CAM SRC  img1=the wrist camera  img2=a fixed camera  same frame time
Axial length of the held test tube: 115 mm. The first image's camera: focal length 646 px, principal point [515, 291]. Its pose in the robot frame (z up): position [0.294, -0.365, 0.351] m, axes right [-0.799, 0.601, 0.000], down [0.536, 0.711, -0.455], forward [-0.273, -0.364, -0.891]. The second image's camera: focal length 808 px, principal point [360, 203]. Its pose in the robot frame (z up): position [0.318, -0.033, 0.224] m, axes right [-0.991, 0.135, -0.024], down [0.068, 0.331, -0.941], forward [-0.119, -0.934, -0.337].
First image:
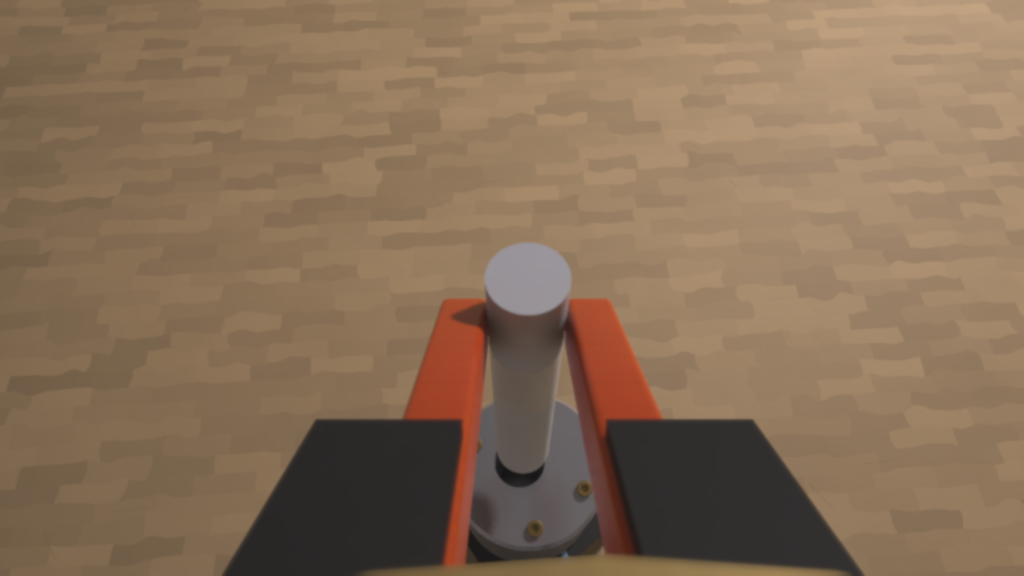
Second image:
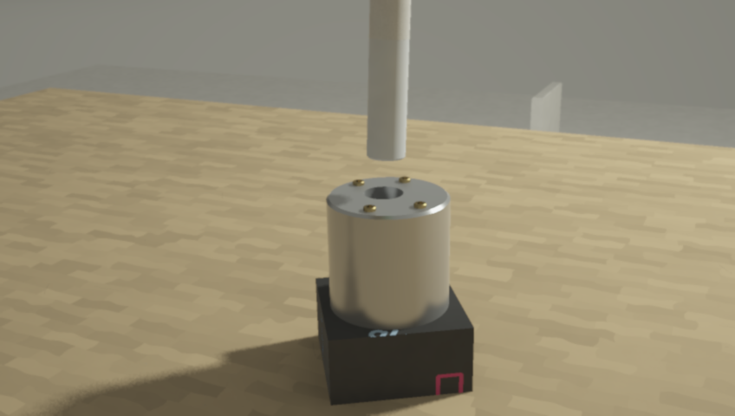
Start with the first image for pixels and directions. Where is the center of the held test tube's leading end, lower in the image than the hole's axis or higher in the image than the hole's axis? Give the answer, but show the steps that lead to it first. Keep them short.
Leading end at [522, 448], hole at [519, 461]
Gap along the axis ≈ 18.2 mm
Pushed straight in, it lands at [522, 459]
Its miss has a component of 2.0 px up in the image
Scale that way ≈ 2.56 px/mm
Offset = 2.0 / 2.56 = 0.8 mm
So: higher
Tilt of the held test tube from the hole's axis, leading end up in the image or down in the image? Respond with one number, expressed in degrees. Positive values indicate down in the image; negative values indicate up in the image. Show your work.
Leading end at [522, 448]
50 mm back along its center line: [524, 394]
If it were straight, that would be at [524, 408]
The difference has a component of 14.0 px up in the image
At about 3.21 px/mm, that's 14.0 / 3.21 = 4.4 mm
Its top leans asin(4.4 / 50) = 5° that way, so its leading end points down in the image
So: +5
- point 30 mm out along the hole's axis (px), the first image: [520, 442]
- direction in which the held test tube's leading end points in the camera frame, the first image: [0.00, 0.53, 0.85]
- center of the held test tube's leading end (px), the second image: [385, 157]
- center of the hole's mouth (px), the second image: [383, 192]
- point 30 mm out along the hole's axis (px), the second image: [382, 134]
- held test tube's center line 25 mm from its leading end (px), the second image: [387, 106]
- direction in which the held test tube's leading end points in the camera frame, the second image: [-0.02, 0.96, 0.26]
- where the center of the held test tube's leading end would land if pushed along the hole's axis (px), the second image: [386, 192]
